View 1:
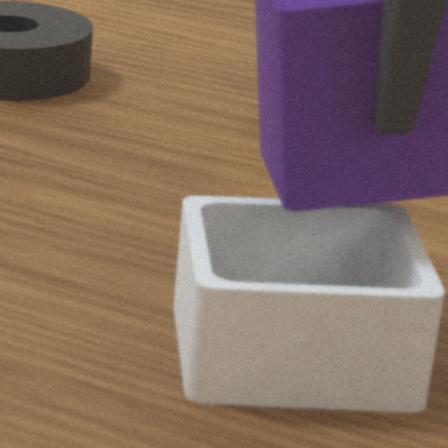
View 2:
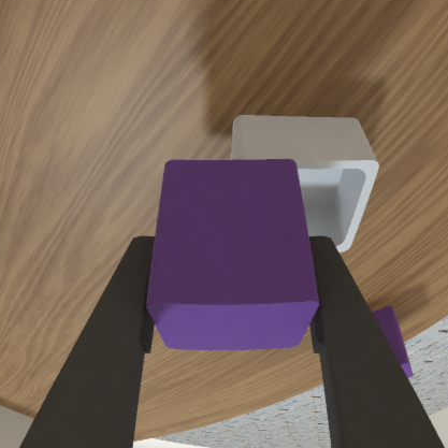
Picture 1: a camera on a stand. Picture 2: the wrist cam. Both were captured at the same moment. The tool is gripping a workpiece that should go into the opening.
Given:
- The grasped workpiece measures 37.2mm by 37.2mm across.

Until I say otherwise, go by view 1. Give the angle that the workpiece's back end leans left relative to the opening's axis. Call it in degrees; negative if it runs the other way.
7

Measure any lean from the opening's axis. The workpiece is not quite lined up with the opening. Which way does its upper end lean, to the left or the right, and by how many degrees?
To the left, 7°

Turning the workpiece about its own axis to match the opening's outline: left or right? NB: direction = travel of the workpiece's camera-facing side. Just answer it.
left

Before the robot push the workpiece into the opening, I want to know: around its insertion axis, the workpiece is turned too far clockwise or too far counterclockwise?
Too far counterclockwise

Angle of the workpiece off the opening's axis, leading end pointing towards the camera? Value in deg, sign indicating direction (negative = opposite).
-3

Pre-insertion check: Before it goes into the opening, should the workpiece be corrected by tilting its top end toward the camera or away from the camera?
Its top end should be tilted 3° away from the camera.

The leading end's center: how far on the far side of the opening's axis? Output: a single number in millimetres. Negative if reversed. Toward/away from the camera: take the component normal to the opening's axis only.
26.3

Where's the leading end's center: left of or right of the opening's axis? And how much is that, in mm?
right, 8.5 mm
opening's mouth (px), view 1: (306, 243)
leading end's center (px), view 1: (358, 169)
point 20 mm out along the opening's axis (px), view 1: (318, 150)
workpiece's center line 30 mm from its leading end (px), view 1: (357, 34)
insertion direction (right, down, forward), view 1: [-0.02, 0.88, 0.47]
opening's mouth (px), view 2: (299, 212)
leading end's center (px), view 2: (230, 200)
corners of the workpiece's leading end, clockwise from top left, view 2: (163, 159), (297, 158), (285, 230), (176, 231)
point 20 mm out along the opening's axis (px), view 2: (307, 258)
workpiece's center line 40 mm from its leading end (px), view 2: (232, 322)
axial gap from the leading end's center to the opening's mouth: 7.3 mm
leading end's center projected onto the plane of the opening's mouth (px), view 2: (230, 184)
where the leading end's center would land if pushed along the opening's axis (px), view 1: (353, 201)

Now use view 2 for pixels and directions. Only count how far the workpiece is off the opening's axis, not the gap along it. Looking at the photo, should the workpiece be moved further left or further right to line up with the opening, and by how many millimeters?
Further right, 21.8 mm

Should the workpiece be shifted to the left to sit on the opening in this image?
No
